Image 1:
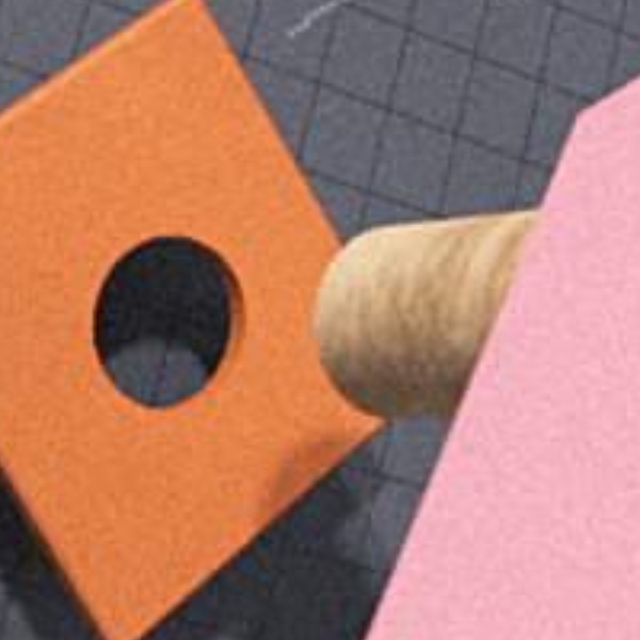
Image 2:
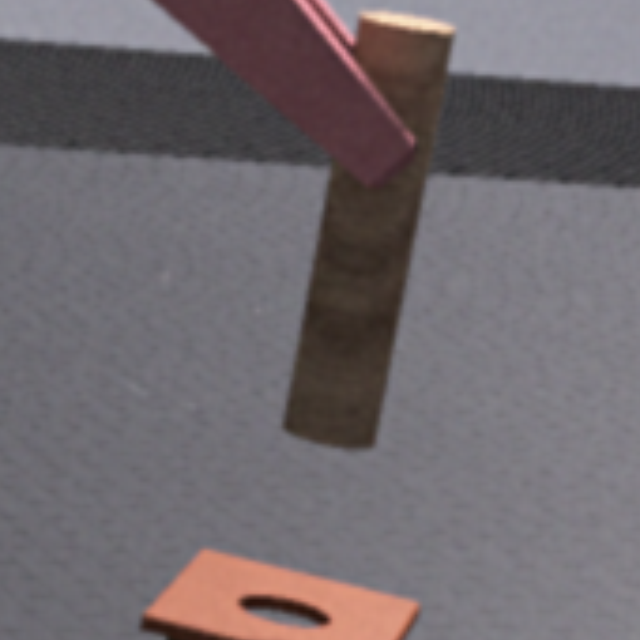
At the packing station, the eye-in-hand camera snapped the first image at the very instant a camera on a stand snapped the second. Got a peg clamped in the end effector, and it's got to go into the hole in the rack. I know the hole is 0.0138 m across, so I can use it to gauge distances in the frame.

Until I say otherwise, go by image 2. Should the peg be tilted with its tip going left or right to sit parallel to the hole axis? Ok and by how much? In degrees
1° right
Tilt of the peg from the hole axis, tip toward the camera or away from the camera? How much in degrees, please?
1° toward
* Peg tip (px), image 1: (394, 322)
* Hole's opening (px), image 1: (170, 322)
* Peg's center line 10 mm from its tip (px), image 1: (472, 318)
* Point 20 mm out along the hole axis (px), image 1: (295, 319)
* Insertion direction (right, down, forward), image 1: [-0.59, 0.20, 0.78]
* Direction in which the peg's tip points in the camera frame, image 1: [-0.59, 0.22, 0.78]
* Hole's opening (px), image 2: (284, 611)
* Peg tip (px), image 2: (328, 435)
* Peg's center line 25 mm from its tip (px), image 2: (359, 274)
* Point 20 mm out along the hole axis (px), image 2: (305, 485)
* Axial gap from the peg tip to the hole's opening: 29 mm
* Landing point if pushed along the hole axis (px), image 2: (297, 618)
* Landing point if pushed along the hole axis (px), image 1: (204, 325)
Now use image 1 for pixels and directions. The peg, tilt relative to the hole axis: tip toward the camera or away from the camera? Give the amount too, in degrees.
0°
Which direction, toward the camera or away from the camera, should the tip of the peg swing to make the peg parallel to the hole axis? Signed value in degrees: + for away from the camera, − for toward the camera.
0
